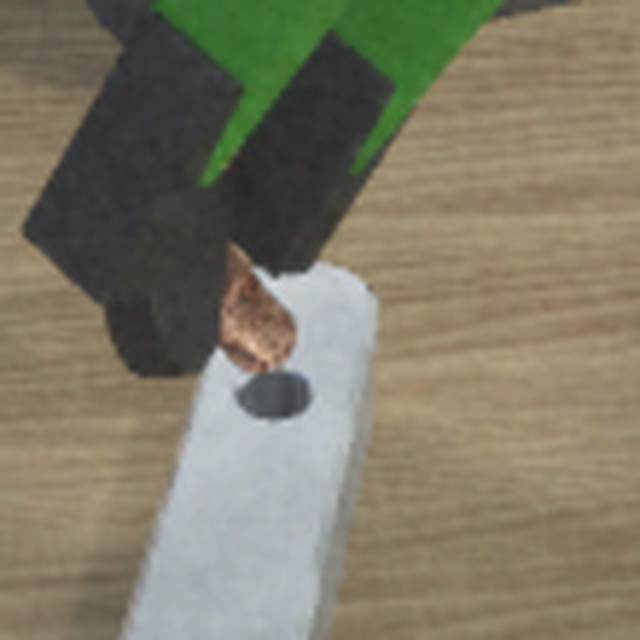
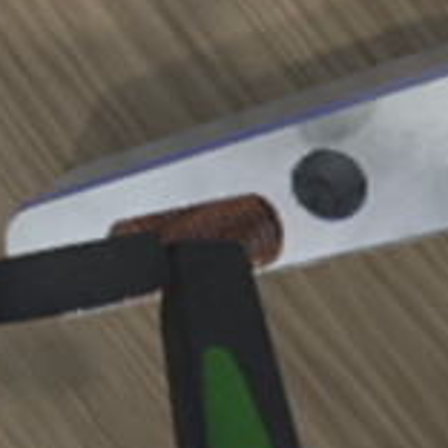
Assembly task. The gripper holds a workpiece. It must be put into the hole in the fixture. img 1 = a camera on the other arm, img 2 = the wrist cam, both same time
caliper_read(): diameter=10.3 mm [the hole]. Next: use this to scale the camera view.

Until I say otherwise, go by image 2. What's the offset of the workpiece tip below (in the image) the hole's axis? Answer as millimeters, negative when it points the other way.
+2.2
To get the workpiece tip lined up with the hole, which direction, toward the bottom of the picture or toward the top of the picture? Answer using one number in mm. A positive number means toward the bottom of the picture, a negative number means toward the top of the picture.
-2.2
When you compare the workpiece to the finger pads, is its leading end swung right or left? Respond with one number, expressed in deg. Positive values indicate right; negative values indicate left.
+61.4
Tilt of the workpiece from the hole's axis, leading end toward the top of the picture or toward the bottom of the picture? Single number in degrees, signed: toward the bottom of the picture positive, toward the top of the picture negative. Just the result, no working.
+0.9
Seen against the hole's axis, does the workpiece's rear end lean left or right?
left
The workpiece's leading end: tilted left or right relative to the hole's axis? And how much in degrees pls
right, 33.9°
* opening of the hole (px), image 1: (274, 393)
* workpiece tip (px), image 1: (262, 339)
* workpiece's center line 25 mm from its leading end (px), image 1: (189, 264)
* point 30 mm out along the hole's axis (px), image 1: (274, 214)
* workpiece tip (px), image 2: (260, 228)
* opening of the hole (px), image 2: (327, 185)
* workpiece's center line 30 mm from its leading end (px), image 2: (59, 275)
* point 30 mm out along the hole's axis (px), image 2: (276, 268)
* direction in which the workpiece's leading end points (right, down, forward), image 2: [0.88, -0.11, 0.47]
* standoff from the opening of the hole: 14.5 mm
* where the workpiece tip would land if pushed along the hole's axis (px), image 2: (285, 193)
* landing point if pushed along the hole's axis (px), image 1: (263, 423)
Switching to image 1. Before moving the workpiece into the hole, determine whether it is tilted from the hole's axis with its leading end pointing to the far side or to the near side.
far side
